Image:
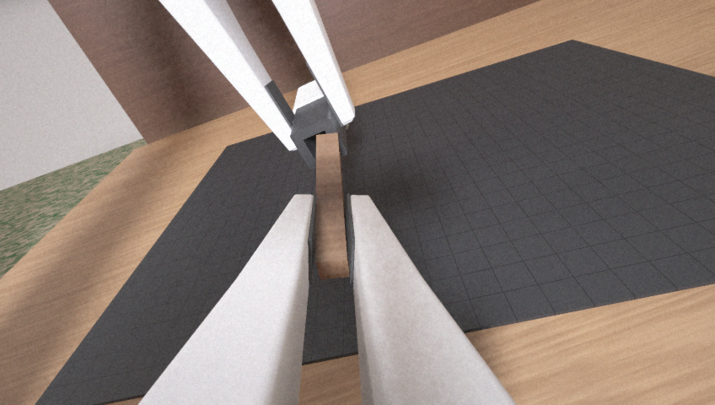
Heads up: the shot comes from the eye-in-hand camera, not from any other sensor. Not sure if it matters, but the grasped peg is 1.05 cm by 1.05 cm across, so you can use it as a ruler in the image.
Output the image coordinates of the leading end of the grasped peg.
[328, 142]
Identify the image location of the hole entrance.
[319, 144]
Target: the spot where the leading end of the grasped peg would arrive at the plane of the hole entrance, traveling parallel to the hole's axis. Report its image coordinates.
[328, 141]
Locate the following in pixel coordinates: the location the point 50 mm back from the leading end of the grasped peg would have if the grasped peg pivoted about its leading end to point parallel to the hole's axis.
[326, 205]
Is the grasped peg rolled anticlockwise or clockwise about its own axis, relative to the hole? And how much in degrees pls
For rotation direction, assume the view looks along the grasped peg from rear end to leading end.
Clockwise, 19°
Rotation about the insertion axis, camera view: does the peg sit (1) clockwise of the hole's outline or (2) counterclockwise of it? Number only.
1
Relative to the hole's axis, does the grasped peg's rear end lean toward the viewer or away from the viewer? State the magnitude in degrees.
Away, 7°
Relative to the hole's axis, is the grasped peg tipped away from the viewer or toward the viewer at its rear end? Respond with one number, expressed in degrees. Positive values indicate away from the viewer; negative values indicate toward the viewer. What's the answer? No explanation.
7
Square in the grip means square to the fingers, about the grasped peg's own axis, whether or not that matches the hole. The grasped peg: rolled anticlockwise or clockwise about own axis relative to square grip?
Anticlockwise
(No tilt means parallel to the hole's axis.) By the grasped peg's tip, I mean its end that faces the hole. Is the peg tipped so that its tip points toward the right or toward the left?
Its tip points toward the left.
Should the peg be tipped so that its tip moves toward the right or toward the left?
Its tip should move toward the right.
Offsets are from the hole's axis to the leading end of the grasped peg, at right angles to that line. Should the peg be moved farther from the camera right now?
Yes
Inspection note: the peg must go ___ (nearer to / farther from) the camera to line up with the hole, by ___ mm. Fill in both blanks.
Farther from, 2.3 mm
